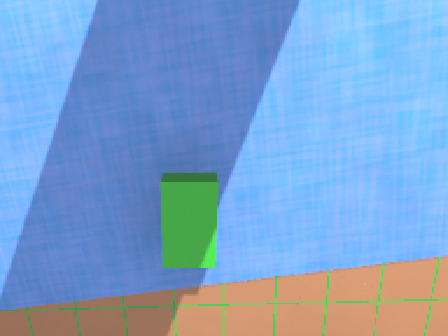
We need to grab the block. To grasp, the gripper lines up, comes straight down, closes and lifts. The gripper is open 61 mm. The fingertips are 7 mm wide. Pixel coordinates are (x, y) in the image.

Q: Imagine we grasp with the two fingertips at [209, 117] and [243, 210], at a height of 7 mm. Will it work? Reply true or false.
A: false
